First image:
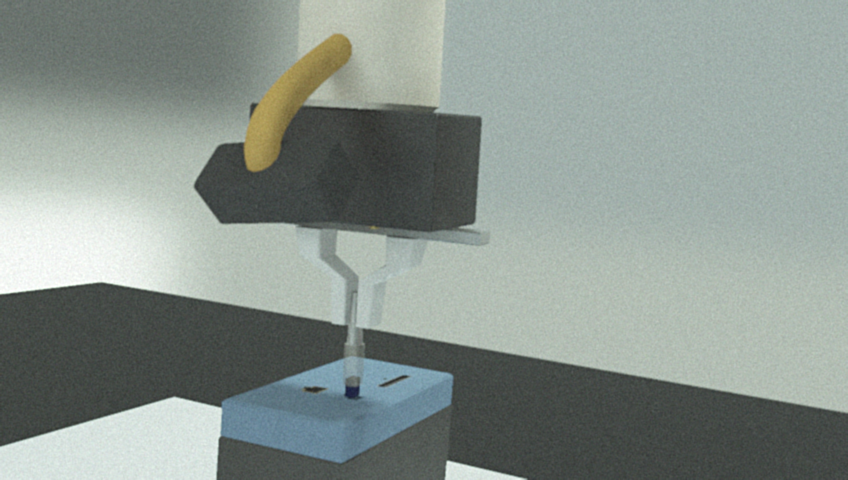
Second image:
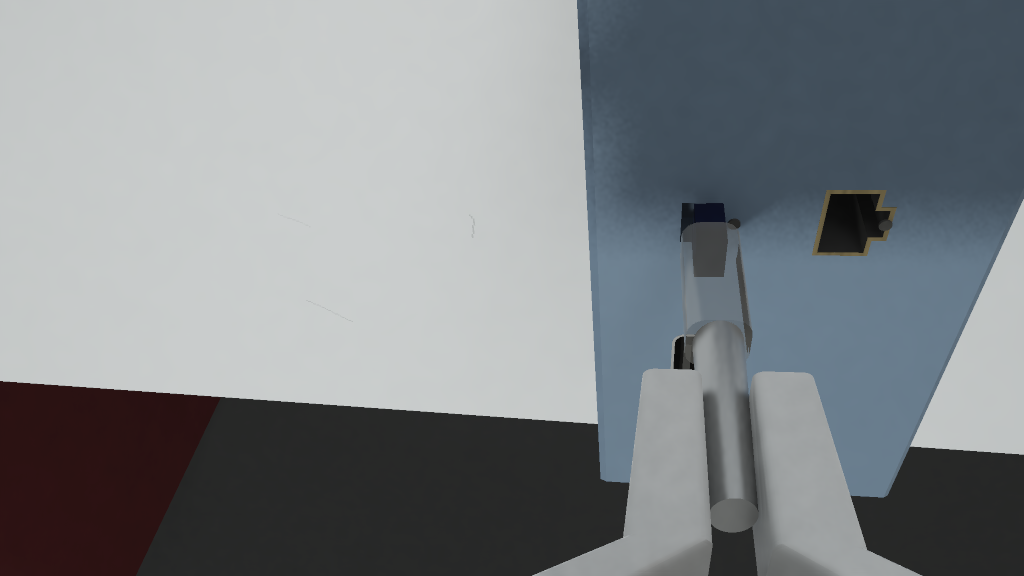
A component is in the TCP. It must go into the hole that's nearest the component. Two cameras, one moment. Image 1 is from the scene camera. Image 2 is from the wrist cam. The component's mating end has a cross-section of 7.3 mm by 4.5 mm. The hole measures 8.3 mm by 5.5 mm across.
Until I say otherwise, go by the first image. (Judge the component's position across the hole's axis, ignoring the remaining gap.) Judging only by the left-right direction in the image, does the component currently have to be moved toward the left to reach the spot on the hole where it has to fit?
No
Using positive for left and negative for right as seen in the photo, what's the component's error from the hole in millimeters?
+1.7 mm
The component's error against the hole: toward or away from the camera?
Toward
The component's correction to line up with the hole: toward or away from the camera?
Away
